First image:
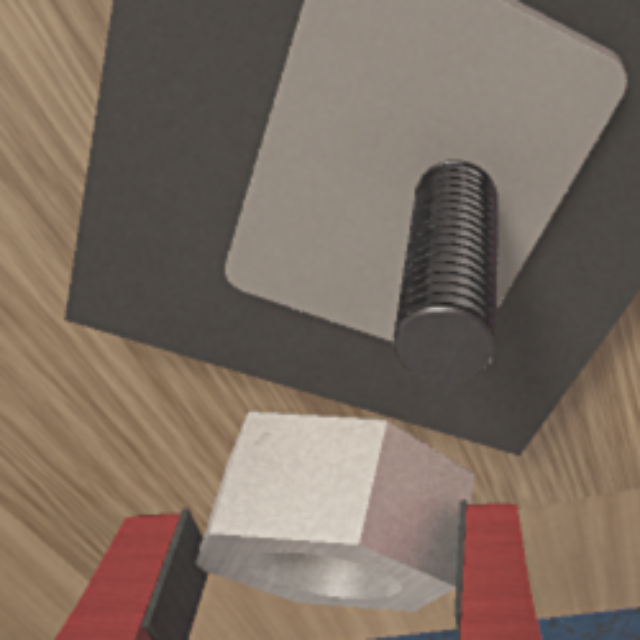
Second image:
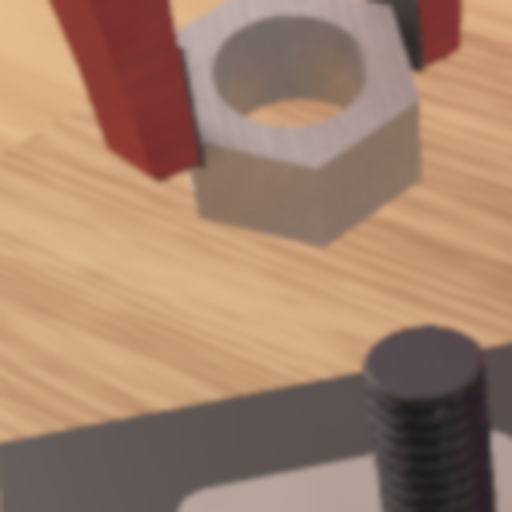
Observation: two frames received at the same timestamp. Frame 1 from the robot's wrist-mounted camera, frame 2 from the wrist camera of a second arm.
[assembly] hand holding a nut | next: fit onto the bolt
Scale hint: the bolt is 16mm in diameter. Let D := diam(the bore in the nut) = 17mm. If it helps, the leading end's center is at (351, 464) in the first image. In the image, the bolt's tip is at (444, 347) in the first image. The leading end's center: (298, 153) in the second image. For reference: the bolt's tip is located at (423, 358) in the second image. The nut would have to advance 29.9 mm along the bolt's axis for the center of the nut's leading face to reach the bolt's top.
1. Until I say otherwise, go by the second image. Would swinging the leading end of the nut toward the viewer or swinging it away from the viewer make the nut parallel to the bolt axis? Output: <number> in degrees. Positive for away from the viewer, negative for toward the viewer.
-18

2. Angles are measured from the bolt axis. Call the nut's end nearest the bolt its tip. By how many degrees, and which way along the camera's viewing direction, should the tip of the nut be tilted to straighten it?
18° toward the camera

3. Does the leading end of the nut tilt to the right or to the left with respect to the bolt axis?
Left

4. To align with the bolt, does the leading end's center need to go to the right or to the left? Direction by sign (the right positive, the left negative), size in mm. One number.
+11.8

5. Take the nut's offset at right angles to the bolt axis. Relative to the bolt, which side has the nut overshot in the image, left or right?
Left

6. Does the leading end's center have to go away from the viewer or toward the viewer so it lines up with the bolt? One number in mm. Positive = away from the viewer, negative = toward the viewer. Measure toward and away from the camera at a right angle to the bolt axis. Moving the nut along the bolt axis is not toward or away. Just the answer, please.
-2.3
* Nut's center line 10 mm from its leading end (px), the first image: (331, 545)
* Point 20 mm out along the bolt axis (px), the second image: (409, 224)
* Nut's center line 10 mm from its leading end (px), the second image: (292, 92)
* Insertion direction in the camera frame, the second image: [0.02, 0.78, 0.63]
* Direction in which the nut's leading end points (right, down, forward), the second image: [-0.07, 0.55, 0.83]
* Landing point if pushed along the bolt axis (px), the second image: (329, 358)
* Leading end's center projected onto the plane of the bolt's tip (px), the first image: (379, 305)

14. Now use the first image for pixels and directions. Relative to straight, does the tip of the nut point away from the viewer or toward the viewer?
toward

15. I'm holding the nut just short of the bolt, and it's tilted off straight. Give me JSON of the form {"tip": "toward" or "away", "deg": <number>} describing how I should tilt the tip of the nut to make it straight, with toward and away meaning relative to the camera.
{"tip": "away", "deg": 18}
